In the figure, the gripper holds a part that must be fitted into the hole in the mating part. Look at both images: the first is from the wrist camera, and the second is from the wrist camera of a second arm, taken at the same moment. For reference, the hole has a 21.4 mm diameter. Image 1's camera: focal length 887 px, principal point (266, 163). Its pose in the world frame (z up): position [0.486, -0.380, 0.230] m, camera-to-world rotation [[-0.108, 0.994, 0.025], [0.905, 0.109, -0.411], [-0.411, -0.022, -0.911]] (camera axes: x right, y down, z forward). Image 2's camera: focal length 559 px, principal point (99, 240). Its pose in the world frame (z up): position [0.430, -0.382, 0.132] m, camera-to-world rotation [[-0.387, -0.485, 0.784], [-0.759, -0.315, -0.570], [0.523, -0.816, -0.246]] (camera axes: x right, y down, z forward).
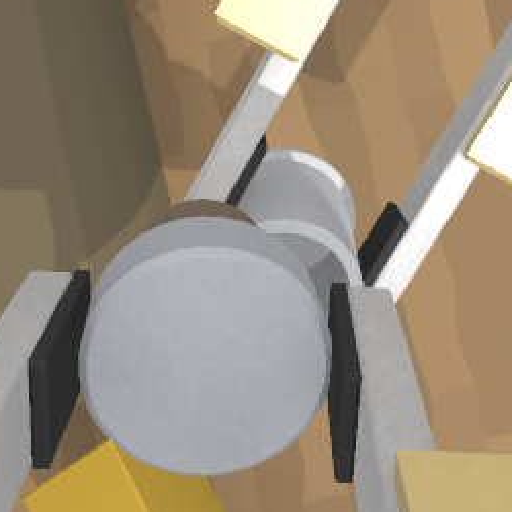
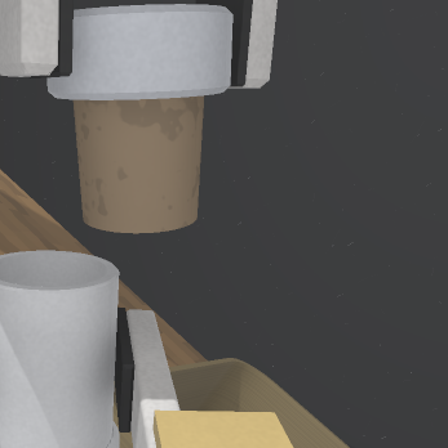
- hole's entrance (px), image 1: (284, 294)
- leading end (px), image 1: (202, 261)
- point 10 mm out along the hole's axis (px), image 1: (285, 324)
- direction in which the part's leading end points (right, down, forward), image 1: [-0.09, -0.27, 0.96]
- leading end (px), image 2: (139, 216)
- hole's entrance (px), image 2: (48, 268)
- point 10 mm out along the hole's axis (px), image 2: (48, 213)
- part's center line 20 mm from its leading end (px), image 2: (138, 95)
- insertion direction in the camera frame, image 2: [-0.03, 0.97, 0.24]
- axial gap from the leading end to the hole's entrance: 10 mm
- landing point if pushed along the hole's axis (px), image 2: (136, 275)
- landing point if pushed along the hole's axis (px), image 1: (207, 234)

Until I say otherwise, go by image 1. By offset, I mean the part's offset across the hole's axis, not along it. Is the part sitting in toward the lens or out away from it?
in

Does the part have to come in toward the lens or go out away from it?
out

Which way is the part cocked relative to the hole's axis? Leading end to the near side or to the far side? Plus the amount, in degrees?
2° to the far side

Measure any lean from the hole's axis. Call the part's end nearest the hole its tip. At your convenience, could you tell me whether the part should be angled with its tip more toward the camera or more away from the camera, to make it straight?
Toward

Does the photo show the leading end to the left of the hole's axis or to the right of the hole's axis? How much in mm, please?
13 mm left

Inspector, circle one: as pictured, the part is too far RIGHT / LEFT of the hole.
Left

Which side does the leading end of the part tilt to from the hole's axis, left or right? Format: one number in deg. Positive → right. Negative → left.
-6

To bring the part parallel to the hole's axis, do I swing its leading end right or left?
right

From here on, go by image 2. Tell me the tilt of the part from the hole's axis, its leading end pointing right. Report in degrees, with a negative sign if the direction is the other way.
4

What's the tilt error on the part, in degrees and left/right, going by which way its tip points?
4° right

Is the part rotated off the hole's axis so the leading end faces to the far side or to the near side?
far side

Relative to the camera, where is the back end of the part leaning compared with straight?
Toward the camera
